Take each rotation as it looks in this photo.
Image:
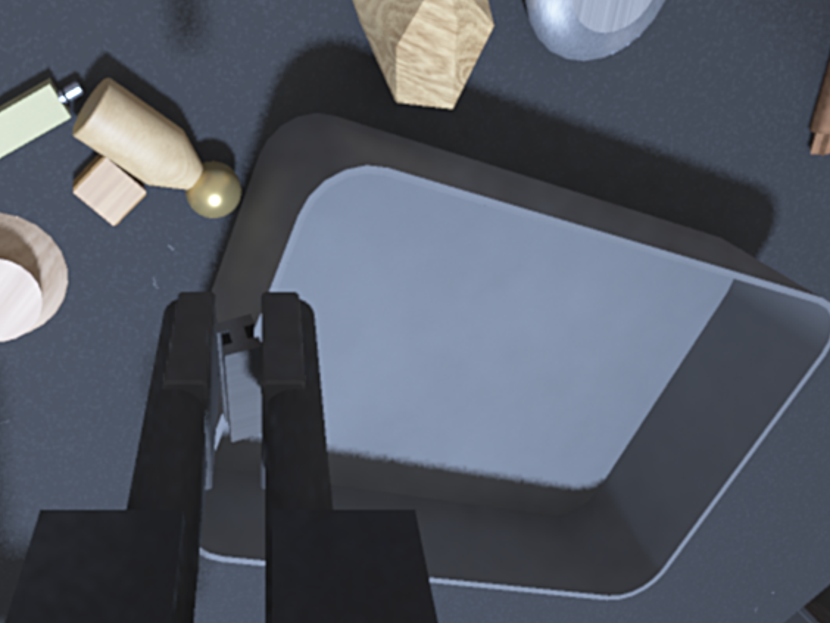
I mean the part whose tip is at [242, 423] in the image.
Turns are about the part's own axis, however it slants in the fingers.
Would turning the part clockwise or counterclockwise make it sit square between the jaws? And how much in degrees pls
clockwise, 17°
